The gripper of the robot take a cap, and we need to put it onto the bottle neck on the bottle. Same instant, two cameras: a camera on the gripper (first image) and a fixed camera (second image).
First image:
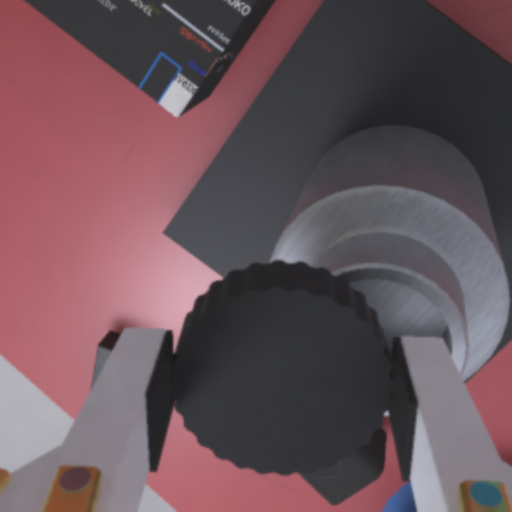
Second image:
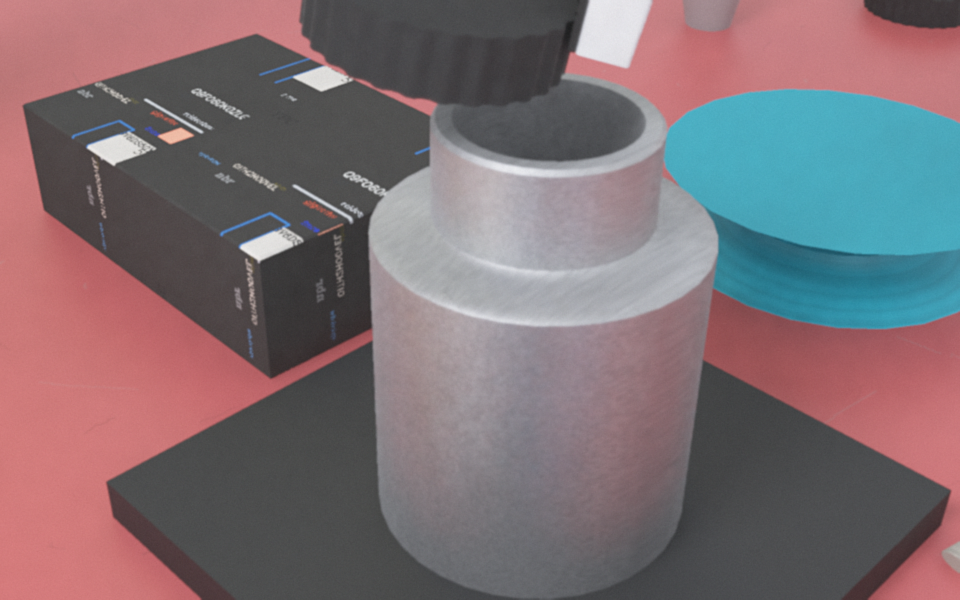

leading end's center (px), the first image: (282, 353)
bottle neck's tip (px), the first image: (377, 344)
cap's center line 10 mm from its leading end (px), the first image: (281, 380)
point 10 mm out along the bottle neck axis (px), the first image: (375, 368)
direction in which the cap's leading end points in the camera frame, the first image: [0.03, -0.32, 0.95]
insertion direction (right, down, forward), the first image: [0.22, -0.31, 0.93]
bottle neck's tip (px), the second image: (548, 117)
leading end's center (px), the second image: (434, 40)
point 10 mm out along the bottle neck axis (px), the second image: (551, 64)
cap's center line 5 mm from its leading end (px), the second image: (439, 14)
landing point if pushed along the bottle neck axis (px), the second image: (434, 101)
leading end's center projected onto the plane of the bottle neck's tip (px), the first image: (291, 326)
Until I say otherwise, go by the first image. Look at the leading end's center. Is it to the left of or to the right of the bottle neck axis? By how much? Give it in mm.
21.2 mm left
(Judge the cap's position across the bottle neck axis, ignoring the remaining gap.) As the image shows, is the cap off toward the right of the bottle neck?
No
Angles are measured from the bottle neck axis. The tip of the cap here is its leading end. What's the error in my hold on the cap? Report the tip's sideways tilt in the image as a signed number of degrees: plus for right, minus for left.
-11°
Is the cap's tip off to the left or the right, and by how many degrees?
The left, 11°
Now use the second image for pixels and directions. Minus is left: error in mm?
-20.5 mm
